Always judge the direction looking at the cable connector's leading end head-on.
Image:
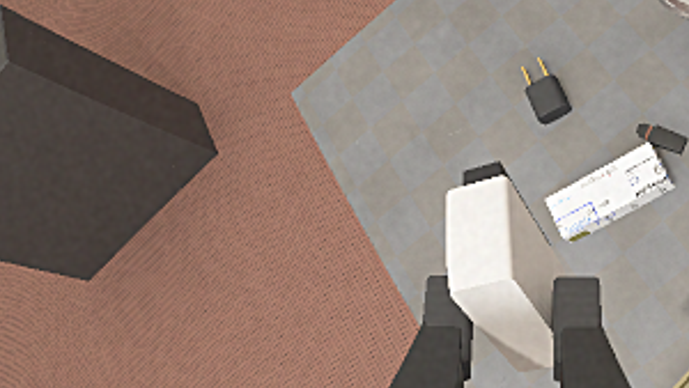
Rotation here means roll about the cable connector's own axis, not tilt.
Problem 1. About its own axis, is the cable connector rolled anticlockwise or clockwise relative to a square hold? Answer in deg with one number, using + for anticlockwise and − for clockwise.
-20

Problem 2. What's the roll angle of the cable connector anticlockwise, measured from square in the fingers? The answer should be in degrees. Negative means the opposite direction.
-20
